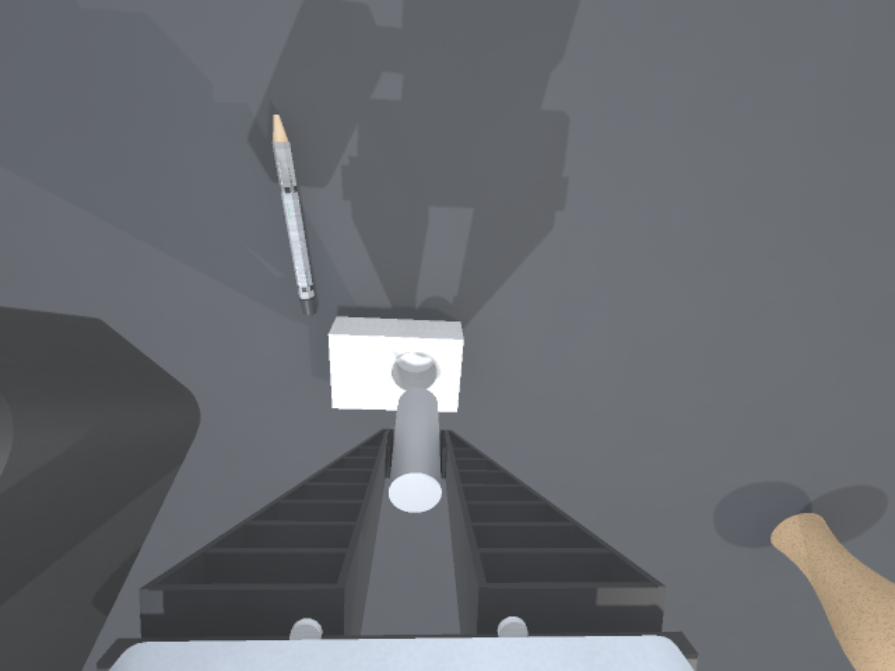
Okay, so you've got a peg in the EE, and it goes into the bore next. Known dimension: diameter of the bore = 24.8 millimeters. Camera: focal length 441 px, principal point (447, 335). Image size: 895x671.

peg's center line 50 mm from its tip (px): (415, 477)
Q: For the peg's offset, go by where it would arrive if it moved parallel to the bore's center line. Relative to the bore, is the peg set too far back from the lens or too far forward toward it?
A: Too far back from the lens, 3.4 mm.
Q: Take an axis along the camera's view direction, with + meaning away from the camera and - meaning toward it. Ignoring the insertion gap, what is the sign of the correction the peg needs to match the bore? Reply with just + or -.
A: -
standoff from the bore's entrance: 23.4 mm
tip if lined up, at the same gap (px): (413, 399)
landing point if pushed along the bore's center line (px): (418, 380)
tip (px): (417, 405)
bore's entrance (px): (414, 374)
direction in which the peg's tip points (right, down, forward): [-0.04, -0.43, 0.90]
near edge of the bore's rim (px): (415, 354)
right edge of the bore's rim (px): (437, 375)
